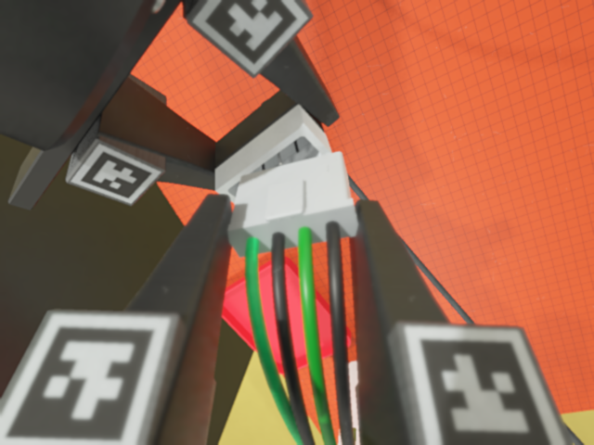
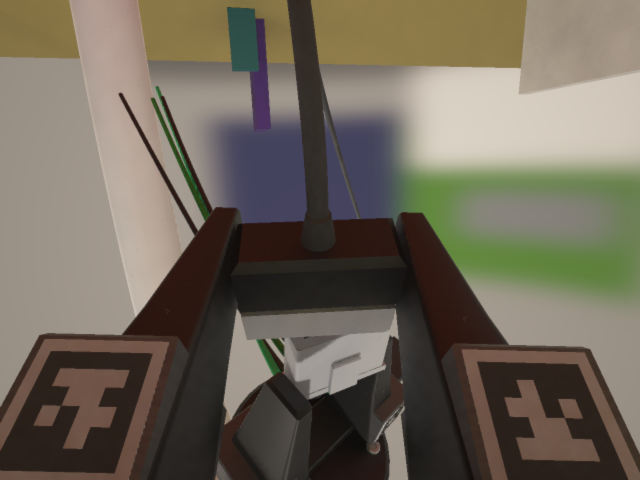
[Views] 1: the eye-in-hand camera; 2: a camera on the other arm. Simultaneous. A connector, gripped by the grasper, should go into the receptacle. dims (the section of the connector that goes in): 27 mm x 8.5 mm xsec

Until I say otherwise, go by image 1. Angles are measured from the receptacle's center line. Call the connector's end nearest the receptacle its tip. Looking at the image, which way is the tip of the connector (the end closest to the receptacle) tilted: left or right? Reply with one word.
right
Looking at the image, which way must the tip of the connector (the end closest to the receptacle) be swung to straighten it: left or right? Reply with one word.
left
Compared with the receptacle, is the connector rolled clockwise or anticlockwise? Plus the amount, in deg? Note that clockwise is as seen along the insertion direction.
Clockwise, 21°
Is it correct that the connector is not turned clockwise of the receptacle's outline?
No
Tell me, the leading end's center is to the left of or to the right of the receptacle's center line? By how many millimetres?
Right, 5 mm
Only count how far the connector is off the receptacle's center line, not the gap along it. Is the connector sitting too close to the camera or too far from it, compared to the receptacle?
Too close
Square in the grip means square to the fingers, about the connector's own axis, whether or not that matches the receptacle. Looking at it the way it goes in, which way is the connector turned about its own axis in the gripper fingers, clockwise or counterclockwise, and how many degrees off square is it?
19° counterclockwise
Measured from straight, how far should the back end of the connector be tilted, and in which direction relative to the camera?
8°, away from the camera
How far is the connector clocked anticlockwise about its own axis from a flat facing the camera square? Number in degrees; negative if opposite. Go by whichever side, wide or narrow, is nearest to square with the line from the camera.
19
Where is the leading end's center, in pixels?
(293, 176)
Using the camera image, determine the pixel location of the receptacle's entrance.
(273, 173)
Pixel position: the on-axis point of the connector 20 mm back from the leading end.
(291, 231)
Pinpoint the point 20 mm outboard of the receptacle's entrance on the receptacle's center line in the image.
(282, 228)
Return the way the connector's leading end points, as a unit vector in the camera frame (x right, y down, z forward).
[0.02, -0.69, 0.72]
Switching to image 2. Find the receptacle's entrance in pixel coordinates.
(317, 310)
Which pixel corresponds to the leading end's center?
(341, 321)
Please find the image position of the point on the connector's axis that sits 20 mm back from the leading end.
(333, 371)
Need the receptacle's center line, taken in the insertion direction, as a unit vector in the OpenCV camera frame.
[0.01, -0.70, -0.71]
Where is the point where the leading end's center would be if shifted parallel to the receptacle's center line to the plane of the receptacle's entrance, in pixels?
(342, 308)
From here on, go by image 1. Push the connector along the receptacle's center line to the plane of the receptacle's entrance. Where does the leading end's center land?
(290, 162)
